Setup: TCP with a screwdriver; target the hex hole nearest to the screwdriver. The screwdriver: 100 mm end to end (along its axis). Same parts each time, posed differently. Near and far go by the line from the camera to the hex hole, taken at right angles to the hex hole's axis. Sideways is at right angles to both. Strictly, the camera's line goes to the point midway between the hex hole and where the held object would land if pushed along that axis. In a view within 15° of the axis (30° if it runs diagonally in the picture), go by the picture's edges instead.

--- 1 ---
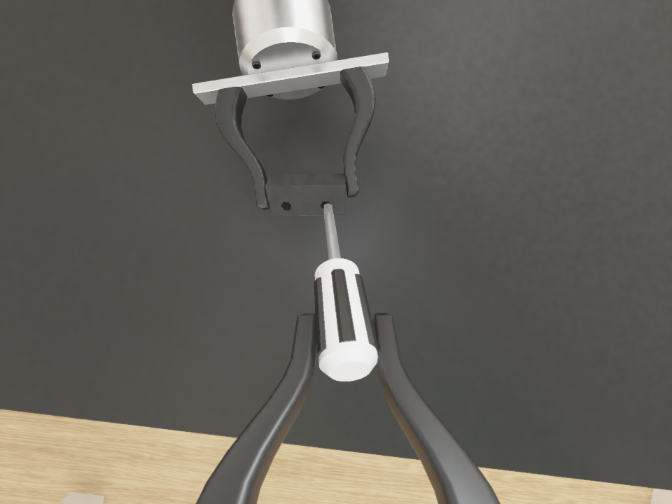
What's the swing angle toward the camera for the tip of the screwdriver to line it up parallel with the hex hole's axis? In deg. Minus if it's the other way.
0
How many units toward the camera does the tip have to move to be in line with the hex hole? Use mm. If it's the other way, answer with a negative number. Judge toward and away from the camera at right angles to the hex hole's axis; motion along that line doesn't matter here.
0

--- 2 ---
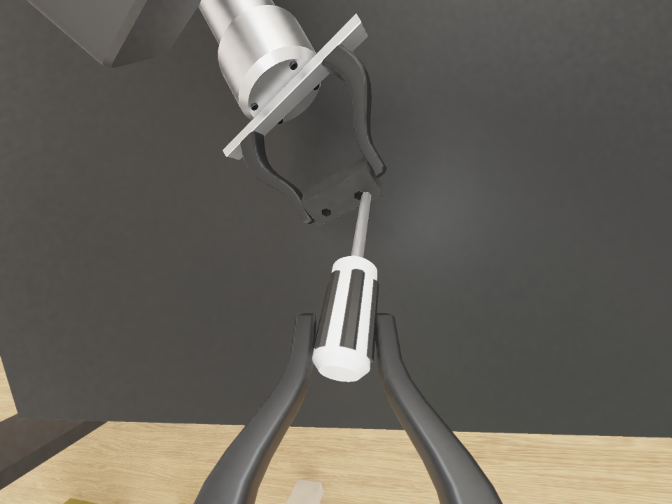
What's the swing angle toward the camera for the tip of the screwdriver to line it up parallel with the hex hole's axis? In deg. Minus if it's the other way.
-3
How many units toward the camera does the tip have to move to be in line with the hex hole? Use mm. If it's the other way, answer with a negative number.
-2

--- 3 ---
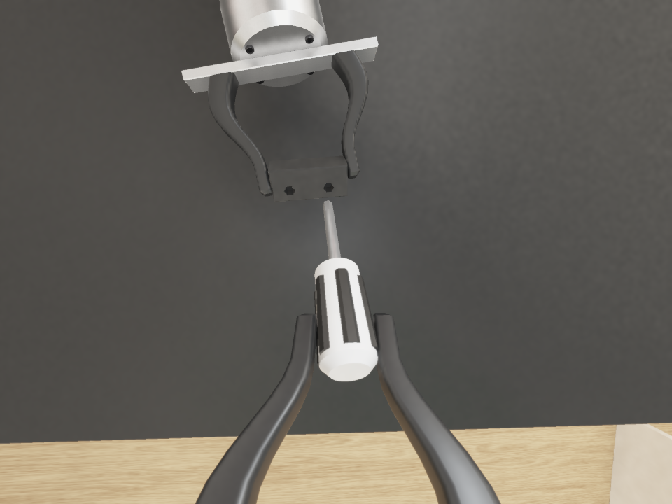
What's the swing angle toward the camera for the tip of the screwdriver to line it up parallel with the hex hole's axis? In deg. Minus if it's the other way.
-2
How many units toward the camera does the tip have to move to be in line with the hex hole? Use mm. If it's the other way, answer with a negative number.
5

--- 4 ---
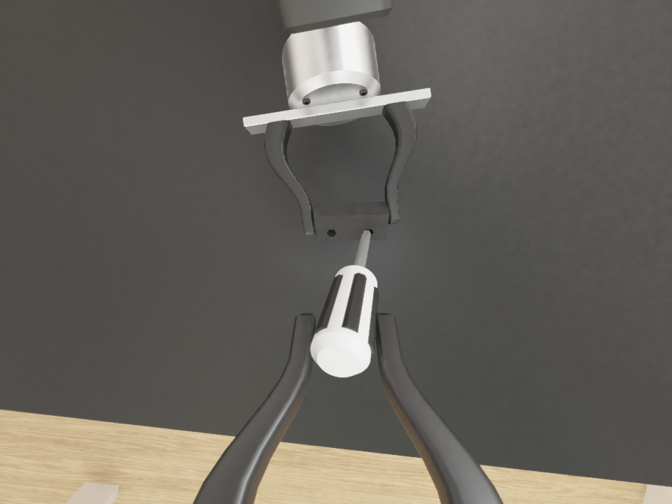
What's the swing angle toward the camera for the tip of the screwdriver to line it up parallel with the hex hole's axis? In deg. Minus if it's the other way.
15

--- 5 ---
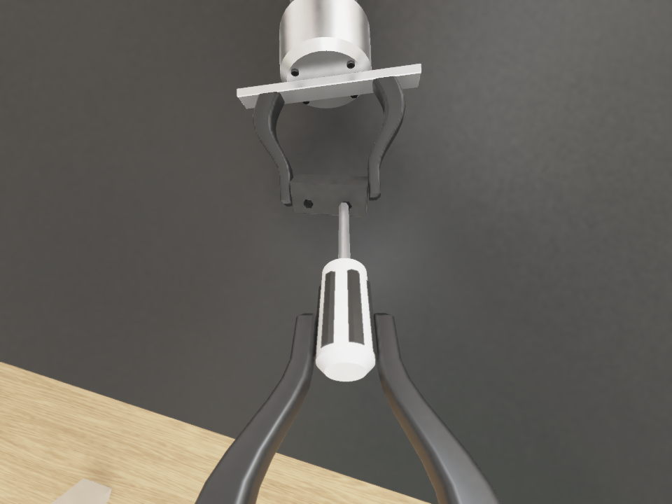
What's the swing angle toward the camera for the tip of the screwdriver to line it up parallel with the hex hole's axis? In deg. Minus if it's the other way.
-4
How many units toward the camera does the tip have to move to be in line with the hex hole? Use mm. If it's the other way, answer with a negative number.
0

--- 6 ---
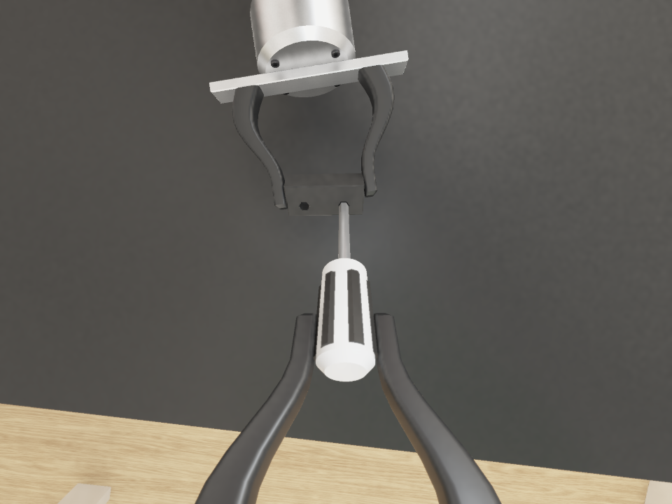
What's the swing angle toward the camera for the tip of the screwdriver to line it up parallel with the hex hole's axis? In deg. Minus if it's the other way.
0
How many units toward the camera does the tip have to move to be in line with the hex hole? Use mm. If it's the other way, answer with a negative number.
0

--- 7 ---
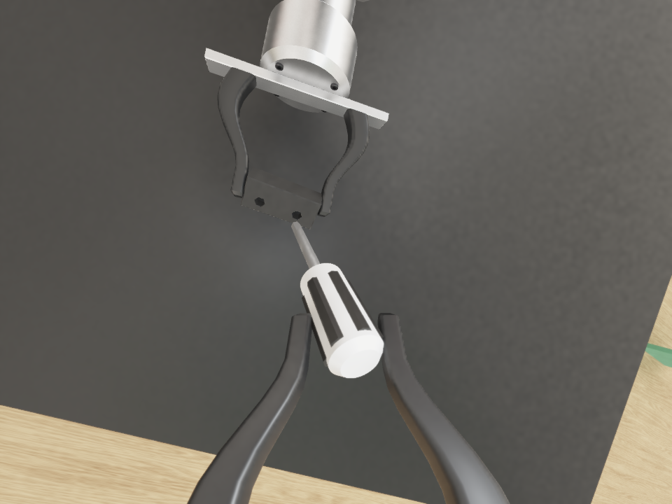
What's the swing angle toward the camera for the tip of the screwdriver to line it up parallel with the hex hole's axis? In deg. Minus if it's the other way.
9
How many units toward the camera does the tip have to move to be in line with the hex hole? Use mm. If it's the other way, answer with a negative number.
1

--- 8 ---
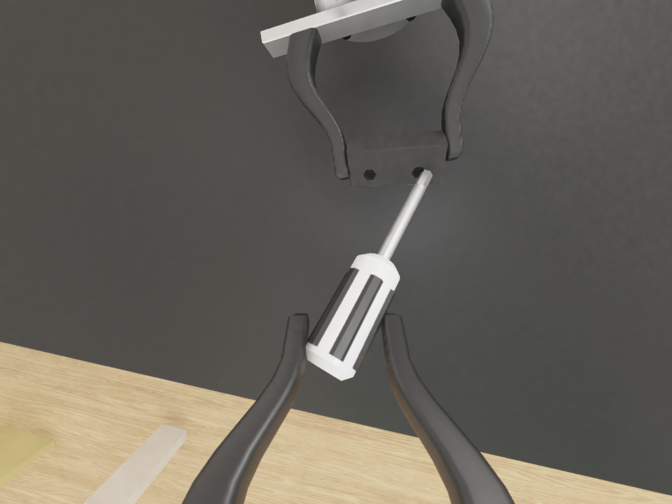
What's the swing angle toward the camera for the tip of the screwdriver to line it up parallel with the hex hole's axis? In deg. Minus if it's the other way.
-8
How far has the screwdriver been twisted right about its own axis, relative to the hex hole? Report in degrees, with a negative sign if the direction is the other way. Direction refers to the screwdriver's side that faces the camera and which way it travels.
3
